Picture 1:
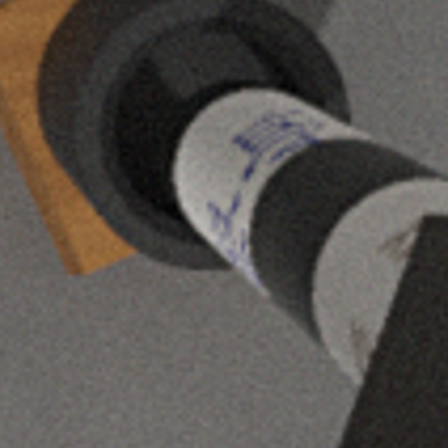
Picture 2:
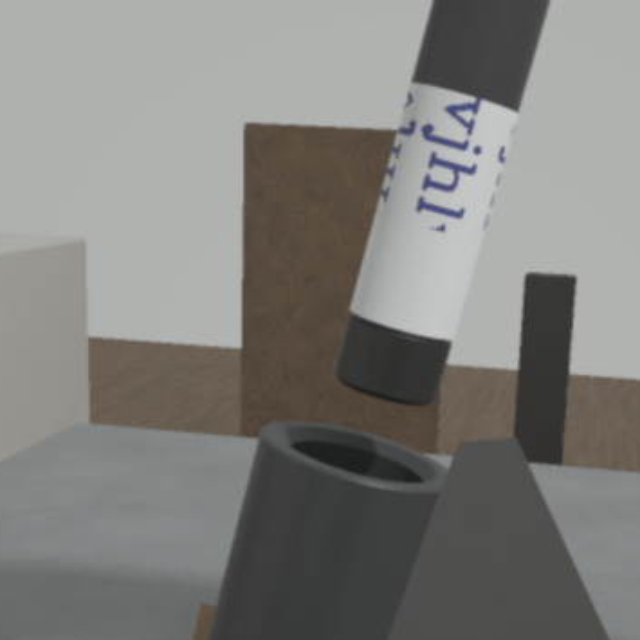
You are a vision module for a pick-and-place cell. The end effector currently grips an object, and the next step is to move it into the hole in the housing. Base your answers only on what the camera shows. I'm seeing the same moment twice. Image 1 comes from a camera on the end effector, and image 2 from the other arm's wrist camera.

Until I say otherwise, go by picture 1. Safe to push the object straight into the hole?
Yes. It's lined up and straight, so guide it straight in.
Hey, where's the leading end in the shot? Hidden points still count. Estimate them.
(234, 155)
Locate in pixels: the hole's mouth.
(214, 132)
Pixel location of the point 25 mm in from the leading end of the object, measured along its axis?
(286, 193)
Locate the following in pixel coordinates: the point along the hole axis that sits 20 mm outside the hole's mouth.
(251, 158)
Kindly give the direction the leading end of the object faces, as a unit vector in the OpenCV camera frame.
[-0.26, -0.17, 0.95]
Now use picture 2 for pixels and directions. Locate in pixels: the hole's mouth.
(359, 453)
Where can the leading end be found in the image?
(383, 390)
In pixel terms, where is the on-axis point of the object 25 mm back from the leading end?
(425, 238)
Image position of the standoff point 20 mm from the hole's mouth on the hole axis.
(392, 335)
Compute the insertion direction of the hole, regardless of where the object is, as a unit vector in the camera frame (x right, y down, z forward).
[-0.27, 0.94, 0.21]
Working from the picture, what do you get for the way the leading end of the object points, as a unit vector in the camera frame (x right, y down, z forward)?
[-0.27, 0.94, 0.21]
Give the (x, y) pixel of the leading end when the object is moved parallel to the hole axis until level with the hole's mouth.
(365, 455)
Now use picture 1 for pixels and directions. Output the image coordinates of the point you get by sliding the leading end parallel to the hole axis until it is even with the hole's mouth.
(214, 141)
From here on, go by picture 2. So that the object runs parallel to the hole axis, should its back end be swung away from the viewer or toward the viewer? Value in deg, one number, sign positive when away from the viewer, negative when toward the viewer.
0
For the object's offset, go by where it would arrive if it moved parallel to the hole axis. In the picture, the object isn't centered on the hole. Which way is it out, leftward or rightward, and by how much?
Rightward, 1.0 mm
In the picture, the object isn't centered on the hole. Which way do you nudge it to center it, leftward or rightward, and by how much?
Leftward, 1.0 mm
